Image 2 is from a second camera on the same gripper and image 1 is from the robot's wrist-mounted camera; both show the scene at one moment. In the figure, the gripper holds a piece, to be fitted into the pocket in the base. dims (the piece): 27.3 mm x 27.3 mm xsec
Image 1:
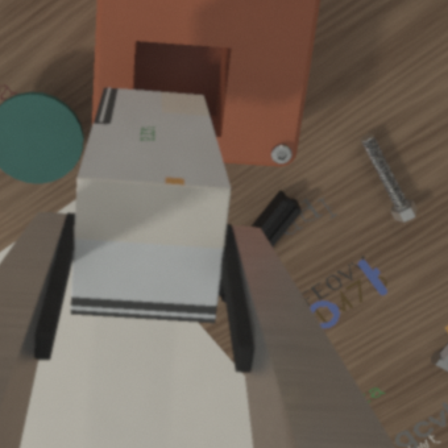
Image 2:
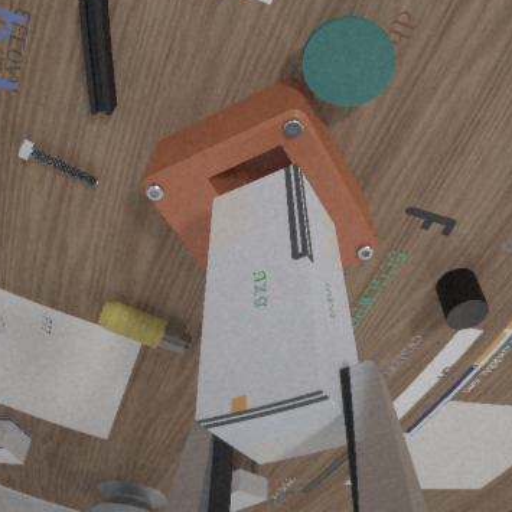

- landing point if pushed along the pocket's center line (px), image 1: [151, 109]
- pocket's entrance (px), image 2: [263, 192]
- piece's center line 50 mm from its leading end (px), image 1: [149, 206]
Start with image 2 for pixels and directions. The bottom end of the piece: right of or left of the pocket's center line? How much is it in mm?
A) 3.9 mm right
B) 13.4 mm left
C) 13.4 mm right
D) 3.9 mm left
A
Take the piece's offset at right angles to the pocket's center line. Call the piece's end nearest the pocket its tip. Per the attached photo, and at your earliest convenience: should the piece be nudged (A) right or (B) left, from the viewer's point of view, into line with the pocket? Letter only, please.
B
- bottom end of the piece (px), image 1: [150, 138]
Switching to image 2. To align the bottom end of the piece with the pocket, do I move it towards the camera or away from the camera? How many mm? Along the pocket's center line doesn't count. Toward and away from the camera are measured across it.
away, 10.1 mm
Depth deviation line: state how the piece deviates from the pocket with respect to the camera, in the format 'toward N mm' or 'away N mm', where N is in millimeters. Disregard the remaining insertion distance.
toward 10.1 mm
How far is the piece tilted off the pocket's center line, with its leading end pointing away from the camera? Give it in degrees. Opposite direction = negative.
-4
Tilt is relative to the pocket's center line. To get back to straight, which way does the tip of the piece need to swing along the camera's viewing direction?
Away from the camera
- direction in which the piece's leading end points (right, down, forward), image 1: [-0.03, -0.29, 0.96]
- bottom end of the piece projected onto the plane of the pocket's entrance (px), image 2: [275, 168]
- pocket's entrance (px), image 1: [179, 90]
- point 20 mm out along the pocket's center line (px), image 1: [181, 111]
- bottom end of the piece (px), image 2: [275, 211]
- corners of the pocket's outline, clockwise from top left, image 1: [135, 40], [231, 48], [221, 137], [130, 130]
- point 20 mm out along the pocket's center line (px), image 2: [262, 228]
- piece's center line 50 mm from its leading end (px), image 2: [282, 349]
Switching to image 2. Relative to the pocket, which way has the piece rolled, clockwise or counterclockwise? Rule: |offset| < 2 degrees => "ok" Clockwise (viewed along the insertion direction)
ok
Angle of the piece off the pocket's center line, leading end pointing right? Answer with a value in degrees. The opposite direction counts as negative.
-2
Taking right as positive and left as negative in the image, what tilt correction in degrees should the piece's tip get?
2°
